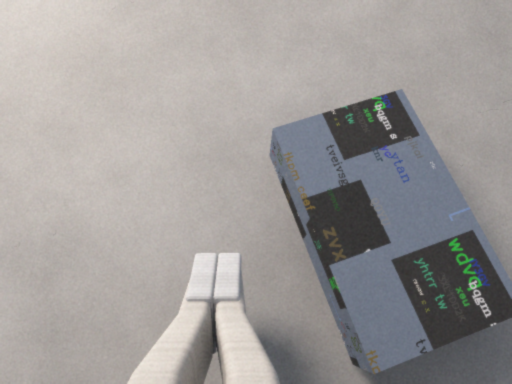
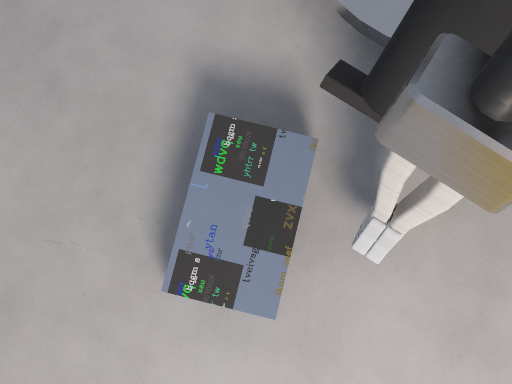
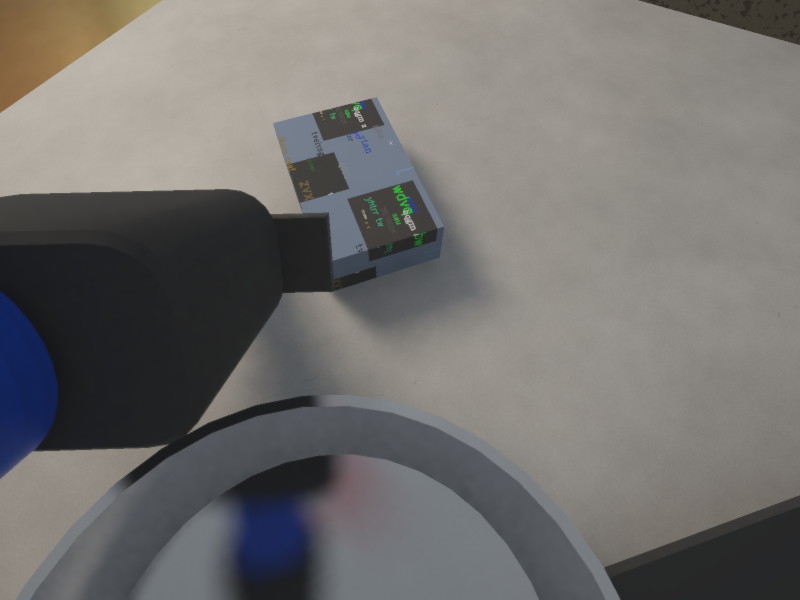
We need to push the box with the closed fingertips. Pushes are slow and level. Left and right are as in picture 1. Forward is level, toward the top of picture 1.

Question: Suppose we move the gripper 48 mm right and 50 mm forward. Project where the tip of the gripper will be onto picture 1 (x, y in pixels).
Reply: [352, 143]

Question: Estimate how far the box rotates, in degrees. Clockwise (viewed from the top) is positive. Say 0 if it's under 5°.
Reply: 27
